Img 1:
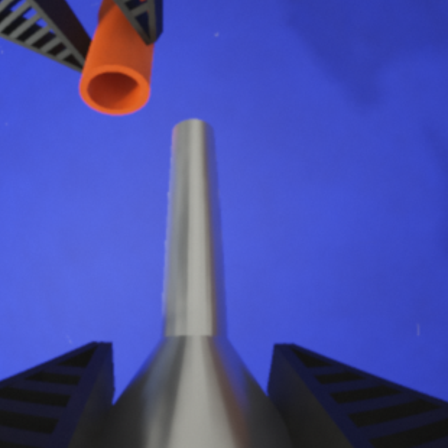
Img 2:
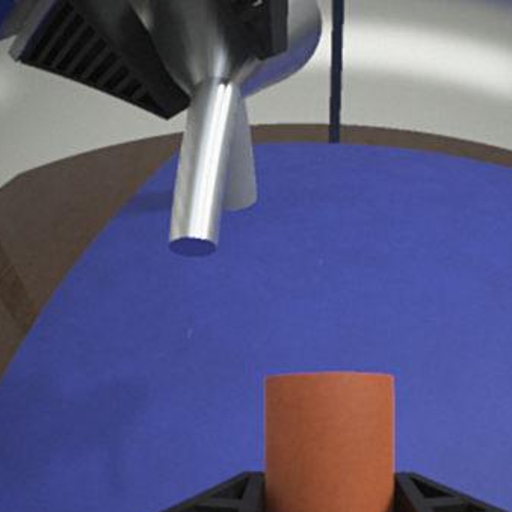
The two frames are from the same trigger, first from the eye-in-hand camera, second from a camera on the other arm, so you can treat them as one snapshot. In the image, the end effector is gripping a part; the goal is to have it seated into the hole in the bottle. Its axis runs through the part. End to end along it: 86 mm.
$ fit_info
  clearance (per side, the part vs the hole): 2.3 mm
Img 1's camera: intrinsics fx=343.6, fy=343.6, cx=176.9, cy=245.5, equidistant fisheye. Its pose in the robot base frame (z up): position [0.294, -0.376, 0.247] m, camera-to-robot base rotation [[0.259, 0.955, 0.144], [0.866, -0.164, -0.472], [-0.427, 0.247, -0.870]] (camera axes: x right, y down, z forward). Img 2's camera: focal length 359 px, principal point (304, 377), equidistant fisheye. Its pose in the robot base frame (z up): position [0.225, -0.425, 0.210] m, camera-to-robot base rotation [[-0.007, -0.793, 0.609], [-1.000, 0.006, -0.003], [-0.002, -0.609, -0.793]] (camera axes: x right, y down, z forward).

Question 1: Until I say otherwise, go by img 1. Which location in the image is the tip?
(193, 132)
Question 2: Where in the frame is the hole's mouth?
(114, 91)
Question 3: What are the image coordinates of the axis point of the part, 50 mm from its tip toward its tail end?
(193, 373)
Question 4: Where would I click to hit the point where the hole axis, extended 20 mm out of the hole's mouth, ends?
(105, 144)
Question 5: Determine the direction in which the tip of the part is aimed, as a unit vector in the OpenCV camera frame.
[0.01, -0.94, 0.35]
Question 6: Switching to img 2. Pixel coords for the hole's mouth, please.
(328, 378)
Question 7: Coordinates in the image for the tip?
(192, 247)
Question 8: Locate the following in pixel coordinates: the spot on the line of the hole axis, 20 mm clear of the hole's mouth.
(326, 263)
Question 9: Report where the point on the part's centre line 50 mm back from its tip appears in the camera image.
(219, 79)
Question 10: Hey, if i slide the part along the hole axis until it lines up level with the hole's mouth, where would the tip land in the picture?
(184, 380)
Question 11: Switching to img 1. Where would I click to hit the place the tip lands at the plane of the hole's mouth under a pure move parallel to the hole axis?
(192, 63)
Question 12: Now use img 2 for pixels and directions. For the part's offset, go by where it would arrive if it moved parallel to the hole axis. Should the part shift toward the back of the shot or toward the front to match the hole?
Toward the front
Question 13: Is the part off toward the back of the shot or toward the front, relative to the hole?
Toward the back
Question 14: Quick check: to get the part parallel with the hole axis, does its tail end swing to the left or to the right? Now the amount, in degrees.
0 degrees
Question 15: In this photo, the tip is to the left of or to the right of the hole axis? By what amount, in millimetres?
Left, 24.2 mm
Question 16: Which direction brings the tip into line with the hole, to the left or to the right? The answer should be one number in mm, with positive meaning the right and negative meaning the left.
24.2
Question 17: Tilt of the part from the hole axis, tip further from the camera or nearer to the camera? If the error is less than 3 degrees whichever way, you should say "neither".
neither
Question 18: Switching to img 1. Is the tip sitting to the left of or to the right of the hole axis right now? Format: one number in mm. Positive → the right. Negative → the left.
20.9
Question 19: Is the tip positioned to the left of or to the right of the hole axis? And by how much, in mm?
Right, 20.9 mm
